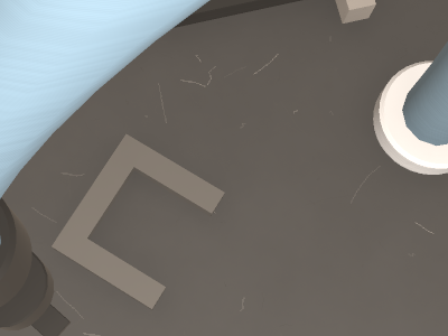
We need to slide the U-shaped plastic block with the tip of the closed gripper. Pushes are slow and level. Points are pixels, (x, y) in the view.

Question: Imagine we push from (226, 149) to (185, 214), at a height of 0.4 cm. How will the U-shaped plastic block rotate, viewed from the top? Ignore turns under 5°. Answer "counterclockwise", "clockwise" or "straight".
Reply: clockwise
